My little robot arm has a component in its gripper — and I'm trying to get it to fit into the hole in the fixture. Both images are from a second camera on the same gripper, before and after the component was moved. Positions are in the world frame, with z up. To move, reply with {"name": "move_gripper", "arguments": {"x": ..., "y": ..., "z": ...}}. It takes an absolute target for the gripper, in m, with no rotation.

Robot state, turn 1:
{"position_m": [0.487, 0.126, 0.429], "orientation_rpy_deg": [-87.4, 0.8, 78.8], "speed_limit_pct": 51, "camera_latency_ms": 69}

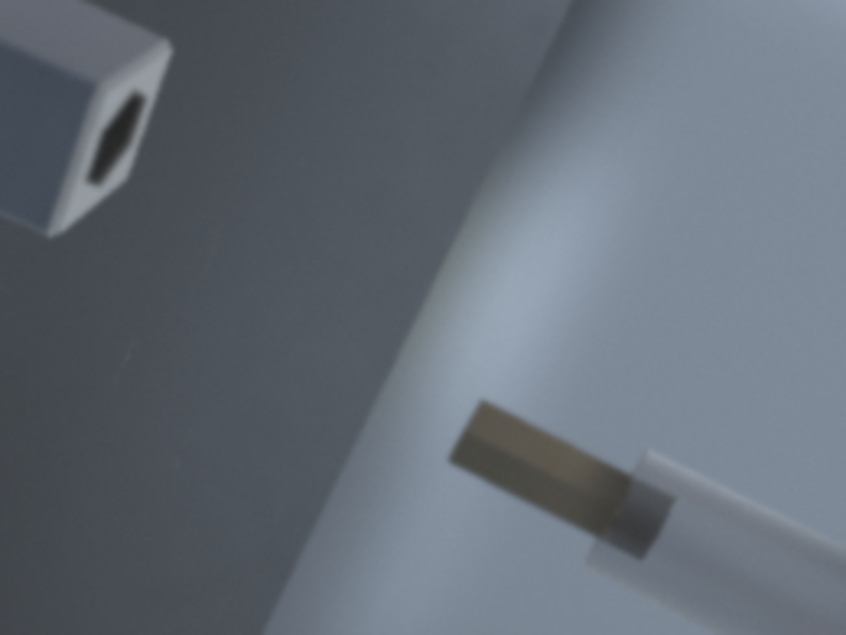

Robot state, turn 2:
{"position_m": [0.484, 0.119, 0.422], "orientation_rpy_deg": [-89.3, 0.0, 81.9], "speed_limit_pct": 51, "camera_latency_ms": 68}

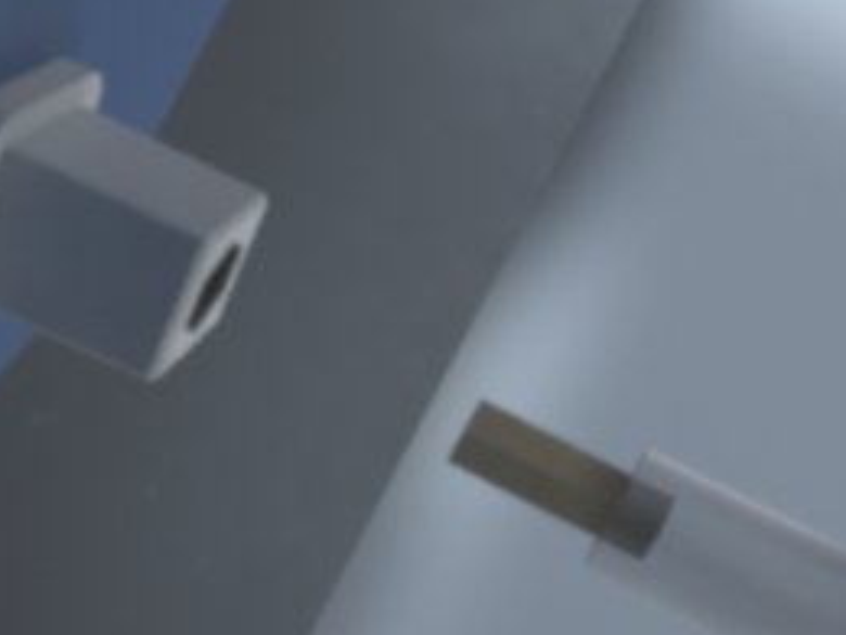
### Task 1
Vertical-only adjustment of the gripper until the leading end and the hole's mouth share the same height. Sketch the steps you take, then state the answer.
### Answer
Now at [0.484, 0.119, 0.422]
Move by [0.000, 0.000, -0.016]
x: 0.484 + 0.000 = 0.484
y: 0.119 + 0.000 = 0.119
z: 0.422 - 0.016 = 0.406
Answer: {"name": "move_gripper", "arguments": {"x": 0.484, "y": 0.119, "z": 0.406}}
